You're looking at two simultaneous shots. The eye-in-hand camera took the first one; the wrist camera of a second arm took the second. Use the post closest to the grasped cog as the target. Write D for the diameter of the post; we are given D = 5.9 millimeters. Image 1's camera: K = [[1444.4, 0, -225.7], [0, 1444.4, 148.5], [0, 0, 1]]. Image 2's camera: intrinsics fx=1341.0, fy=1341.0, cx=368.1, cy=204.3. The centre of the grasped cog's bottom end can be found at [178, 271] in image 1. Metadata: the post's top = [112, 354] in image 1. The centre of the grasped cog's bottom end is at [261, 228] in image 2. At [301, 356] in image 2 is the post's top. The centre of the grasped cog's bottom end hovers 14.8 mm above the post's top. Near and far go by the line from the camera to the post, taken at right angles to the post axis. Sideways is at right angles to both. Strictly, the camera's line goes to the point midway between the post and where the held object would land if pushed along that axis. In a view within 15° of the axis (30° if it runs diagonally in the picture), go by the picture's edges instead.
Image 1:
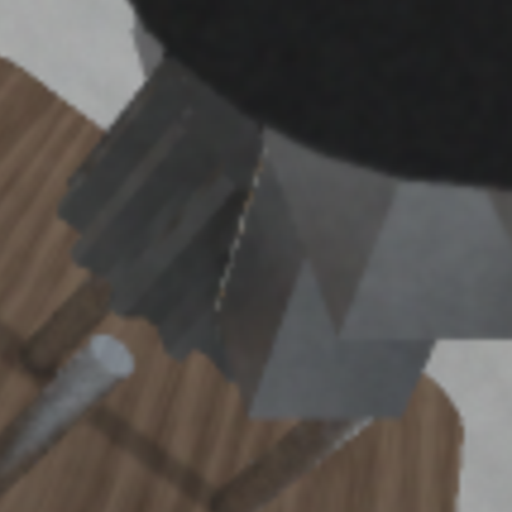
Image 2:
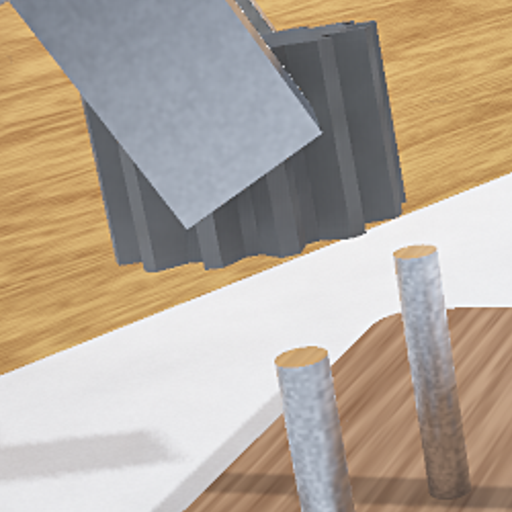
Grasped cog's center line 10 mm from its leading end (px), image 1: [234, 208]
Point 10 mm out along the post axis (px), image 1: [164, 303]
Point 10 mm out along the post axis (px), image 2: [285, 269]
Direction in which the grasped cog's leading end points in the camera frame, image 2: [0.17, 0.97, 0.20]
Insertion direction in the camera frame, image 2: [0.15, 0.96, 0.25]
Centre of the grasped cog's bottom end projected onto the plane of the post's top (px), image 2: [285, 359]
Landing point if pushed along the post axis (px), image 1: [99, 350]
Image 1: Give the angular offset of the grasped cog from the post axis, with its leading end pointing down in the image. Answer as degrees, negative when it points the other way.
3
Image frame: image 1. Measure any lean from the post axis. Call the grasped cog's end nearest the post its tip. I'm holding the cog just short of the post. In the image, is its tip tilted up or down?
Down
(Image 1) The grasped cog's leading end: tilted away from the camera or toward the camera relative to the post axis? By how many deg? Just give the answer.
Toward, 2 degrees
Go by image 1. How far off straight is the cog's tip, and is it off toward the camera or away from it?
2°, toward the camera
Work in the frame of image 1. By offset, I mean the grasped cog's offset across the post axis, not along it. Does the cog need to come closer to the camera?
No.
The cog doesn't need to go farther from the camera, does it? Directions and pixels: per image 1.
Yes, it does.
